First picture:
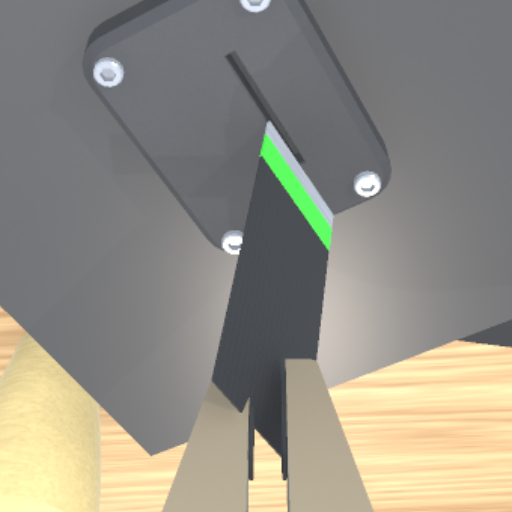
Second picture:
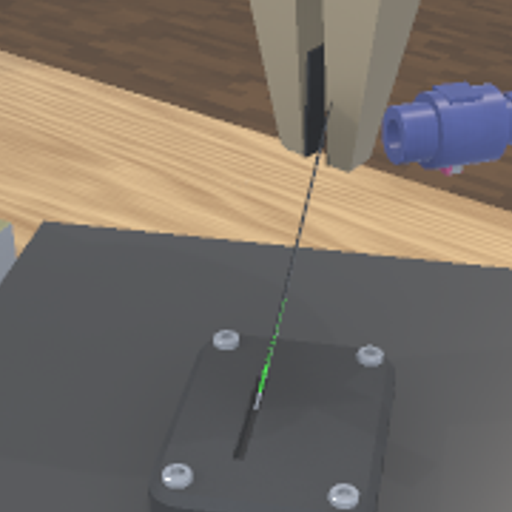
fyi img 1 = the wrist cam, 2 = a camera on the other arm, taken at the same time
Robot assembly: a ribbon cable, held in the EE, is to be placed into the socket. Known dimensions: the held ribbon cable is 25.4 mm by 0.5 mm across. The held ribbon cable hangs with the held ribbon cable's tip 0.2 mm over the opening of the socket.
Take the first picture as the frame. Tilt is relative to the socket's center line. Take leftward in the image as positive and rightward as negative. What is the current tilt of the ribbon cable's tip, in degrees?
-10°

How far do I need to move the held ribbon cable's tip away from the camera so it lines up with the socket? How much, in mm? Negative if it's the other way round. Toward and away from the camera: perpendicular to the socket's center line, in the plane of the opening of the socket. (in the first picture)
-13.4

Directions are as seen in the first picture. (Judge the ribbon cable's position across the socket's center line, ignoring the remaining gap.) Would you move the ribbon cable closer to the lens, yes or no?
Yes

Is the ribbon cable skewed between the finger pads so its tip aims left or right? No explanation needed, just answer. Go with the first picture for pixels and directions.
right

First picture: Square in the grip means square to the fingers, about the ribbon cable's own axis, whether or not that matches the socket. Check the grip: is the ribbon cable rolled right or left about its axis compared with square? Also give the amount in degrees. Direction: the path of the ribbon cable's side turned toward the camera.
30° left

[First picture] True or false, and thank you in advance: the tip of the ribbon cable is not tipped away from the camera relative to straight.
True

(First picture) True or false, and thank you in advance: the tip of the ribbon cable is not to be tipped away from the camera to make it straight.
False
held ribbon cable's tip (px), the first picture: (301, 170)
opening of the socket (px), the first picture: (266, 111)
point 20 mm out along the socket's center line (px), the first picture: (269, 176)
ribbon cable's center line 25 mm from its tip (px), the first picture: (286, 265)
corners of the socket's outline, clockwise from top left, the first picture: (225, 56), (234, 52), (304, 162), (295, 165)
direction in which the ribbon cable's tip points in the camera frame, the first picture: [0.13, -0.65, 0.75]
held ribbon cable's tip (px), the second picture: (265, 371)
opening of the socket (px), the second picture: (251, 415)
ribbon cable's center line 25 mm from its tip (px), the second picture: (292, 261)
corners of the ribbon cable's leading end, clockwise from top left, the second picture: (273, 337), (275, 338), (257, 407), (254, 406)
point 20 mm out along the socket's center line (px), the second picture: (252, 323)
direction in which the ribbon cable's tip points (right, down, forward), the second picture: [-0.21, 0.73, 0.65]
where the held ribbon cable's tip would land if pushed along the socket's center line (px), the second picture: (265, 372)
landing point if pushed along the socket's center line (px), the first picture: (301, 169)

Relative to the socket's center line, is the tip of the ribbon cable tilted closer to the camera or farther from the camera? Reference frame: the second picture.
farther

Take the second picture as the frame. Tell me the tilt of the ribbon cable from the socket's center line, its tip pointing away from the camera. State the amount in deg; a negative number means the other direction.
2

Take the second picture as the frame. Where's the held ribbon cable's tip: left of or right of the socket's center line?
right

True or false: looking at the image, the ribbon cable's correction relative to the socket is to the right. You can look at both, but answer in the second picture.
False
